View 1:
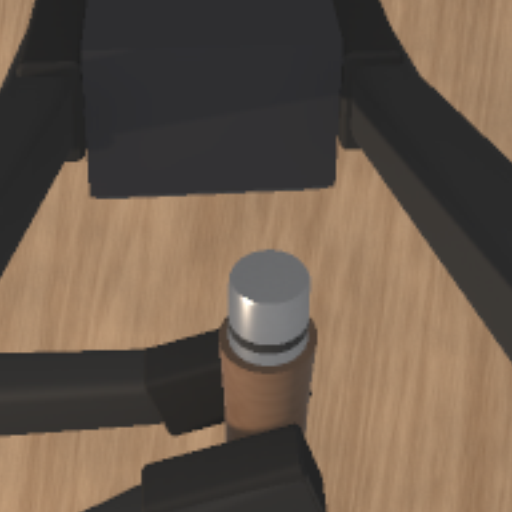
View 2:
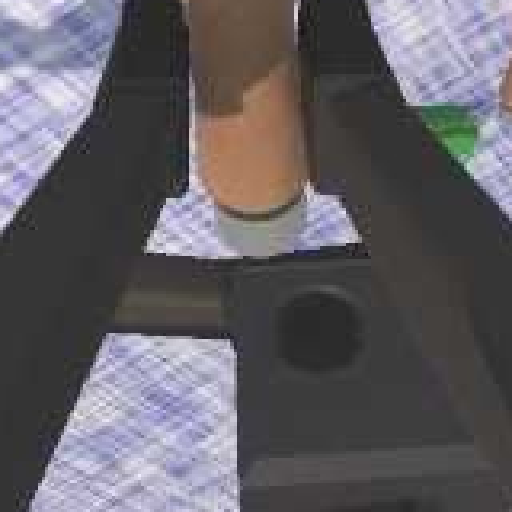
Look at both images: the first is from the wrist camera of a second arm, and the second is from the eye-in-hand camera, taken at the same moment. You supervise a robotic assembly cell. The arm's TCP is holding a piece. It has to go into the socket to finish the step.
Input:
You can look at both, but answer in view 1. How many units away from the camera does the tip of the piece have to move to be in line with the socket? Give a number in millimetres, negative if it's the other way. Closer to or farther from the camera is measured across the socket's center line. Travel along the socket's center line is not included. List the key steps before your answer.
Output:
View 1: leading end at (269, 276), socket at (238, 151)
View 2: leading end at (262, 221), socket at (317, 328)
Let g be the gap along the axis, d the offset away from view 1's camera, and s the offset to the right in view 1
s ≈ 4.2 mm
In view 1 it looks 15.5 mm out along the axis: 0.79 g - 0.61 d + 0.01 s = 15.5
In view 2 it looks -5.9 mm across the axis (right is positive): 0.99 d - 0.13 s = -5.9
Solving: g = 15.4 mm, d = -5.4 mm
Answer: 5.4
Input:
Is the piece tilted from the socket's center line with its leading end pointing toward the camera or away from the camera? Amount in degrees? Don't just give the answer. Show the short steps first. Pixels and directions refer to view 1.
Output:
Leading end at (269, 276)
20 mm back along its center line: (266, 392)
If it were straight, that would be at (266, 389)
The difference has a component of 3.7 px toward the camera
At about 6.08 px/mm, that's 3.7 / 6.08 = 0.6 mm
Its rear end leans asin(0.6 / 20) = 2° that way, so its leading end points away from the camera
Answer: Away, 2 degrees
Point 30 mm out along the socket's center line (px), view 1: (236, 328)
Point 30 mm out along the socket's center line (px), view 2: (312, 155)
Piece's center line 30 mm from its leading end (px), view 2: (241, 27)
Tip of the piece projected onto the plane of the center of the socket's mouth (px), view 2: (267, 304)
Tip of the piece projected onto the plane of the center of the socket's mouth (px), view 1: (272, 180)
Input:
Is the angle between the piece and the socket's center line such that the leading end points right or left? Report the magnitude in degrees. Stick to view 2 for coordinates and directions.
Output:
Right, 2 degrees
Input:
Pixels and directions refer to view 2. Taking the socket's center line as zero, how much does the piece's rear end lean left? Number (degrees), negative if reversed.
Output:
2
